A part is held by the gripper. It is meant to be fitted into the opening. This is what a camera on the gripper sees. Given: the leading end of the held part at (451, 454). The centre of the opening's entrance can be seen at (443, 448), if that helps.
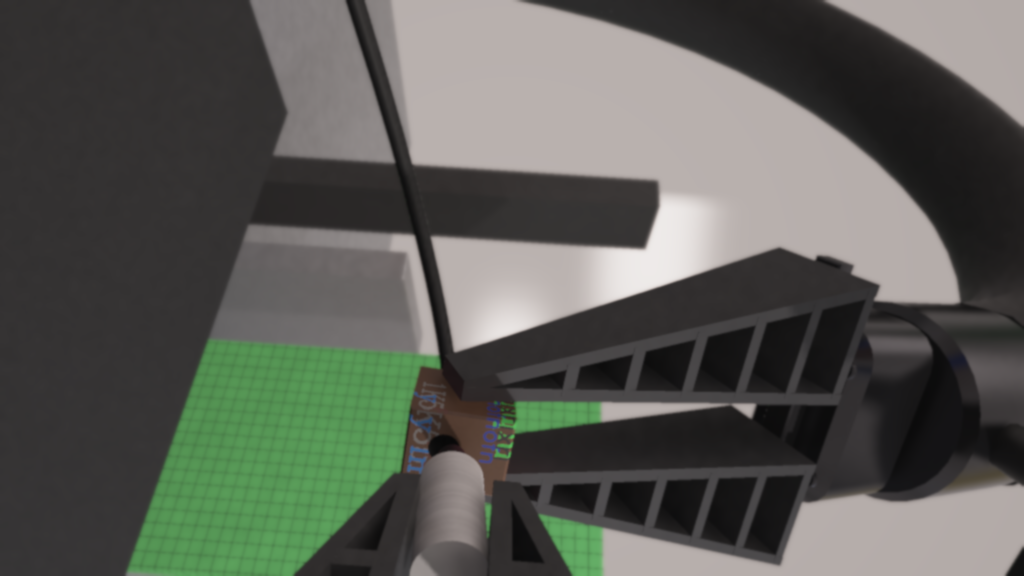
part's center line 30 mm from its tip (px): (450, 544)
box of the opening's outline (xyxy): [427, 434, 459, 462]
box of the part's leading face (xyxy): [441, 444, 462, 463]
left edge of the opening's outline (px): (427, 446)
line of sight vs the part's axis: 28°
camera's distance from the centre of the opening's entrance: 14.1 cm
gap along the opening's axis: 0 mm
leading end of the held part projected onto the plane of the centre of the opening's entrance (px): (451, 453)

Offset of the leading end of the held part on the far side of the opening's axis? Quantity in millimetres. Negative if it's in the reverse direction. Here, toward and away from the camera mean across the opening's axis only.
1

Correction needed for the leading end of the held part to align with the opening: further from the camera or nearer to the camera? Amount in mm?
nearer, 1 mm

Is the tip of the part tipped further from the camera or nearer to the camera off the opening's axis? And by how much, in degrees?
further, 3°

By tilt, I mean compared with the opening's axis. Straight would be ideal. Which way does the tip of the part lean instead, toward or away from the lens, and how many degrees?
Away from the lens, 3°

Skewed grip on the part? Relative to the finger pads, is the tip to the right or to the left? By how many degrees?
left, 5°
